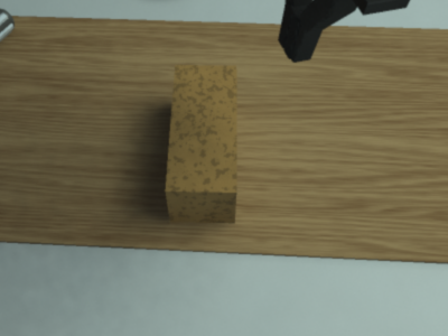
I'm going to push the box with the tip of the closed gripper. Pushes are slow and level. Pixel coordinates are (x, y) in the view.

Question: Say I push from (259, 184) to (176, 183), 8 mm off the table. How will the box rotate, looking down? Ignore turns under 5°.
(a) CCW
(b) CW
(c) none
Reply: b
